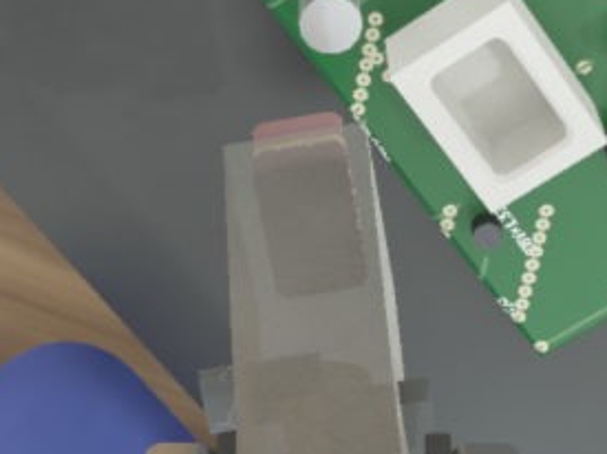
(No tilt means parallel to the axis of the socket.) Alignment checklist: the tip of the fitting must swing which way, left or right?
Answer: right
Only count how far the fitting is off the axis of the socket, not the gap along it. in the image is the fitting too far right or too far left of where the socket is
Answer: too far left
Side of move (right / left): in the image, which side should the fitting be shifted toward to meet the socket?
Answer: Right
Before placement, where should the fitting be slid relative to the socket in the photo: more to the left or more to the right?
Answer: It should be slid more to the right.
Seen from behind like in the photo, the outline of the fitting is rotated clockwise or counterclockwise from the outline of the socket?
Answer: clockwise
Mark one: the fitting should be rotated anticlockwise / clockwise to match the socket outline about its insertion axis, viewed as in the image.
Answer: anticlockwise
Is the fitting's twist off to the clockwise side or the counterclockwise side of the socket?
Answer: clockwise
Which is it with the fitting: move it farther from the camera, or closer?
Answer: Move it closer to the camera, 3 mm.
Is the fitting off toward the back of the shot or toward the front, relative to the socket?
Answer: Toward the back
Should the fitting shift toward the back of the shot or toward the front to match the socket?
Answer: Toward the front
